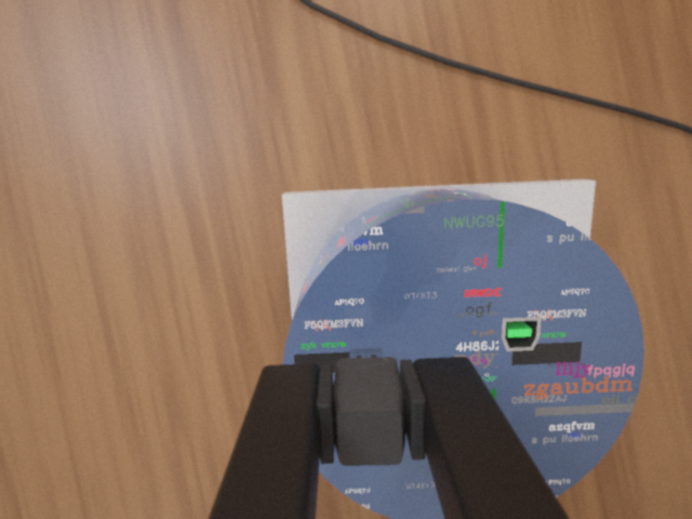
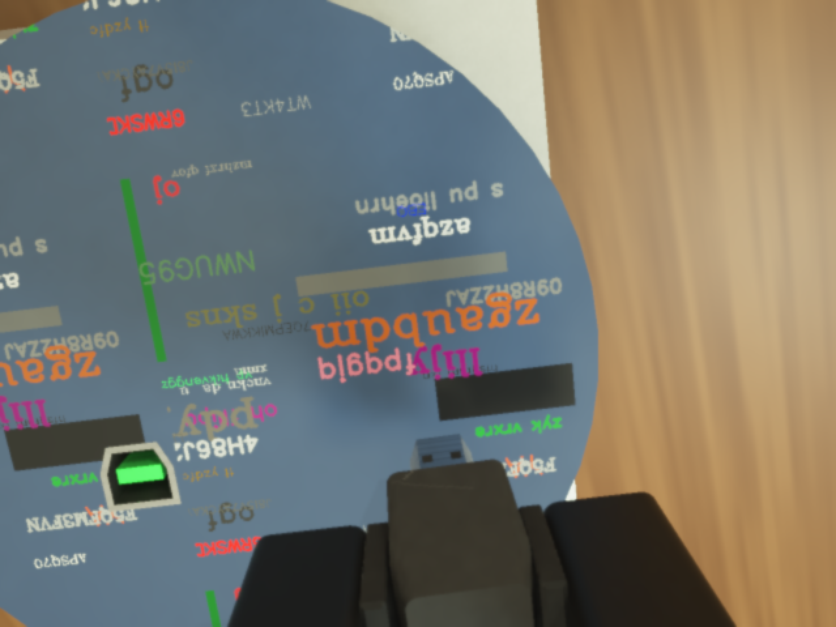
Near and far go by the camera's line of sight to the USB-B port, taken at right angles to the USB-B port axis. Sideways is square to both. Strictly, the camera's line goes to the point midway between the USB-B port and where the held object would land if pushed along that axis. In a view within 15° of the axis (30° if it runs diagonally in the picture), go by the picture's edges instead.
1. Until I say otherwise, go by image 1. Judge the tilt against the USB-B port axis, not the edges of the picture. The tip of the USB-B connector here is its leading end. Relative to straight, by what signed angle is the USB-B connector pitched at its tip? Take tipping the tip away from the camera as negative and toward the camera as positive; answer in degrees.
-5°
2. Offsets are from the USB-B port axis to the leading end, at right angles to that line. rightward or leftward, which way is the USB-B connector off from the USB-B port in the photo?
leftward
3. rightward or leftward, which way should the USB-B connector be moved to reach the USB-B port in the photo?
rightward
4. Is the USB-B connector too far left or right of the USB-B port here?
left
